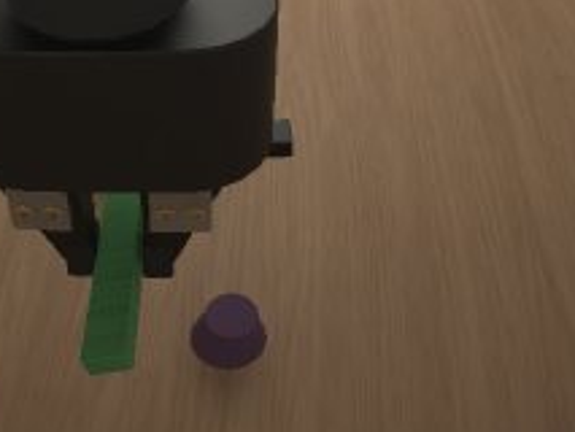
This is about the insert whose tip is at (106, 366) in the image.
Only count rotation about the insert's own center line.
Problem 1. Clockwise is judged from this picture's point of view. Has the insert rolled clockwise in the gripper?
no
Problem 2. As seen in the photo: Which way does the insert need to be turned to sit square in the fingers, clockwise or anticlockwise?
clockwise
